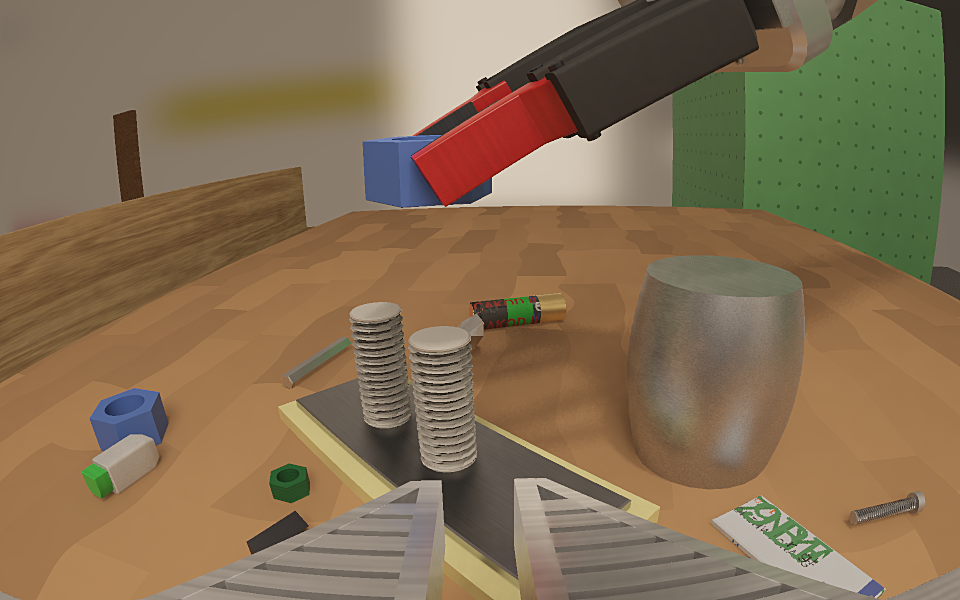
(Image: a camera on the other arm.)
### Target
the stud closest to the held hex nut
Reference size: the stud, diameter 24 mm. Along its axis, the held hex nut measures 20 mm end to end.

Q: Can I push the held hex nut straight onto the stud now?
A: Not yet. Tilt the held hex nut's upper end 3 deg away from the viewer, pivoting on its bottom. Shift the held hex nut 1 mm toward the viewer. Then slide it straight on.
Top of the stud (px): (439, 336)
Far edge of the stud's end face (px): (438, 326)
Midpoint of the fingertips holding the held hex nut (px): (417, 172)
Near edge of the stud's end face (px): (440, 347)
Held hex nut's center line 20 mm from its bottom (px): (428, 138)
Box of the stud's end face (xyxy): [410, 326, 468, 347]
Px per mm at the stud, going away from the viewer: 1.0
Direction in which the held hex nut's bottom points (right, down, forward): [0.01, 0.93, 0.36]
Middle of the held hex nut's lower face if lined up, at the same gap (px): (430, 196)
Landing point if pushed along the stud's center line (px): (438, 335)
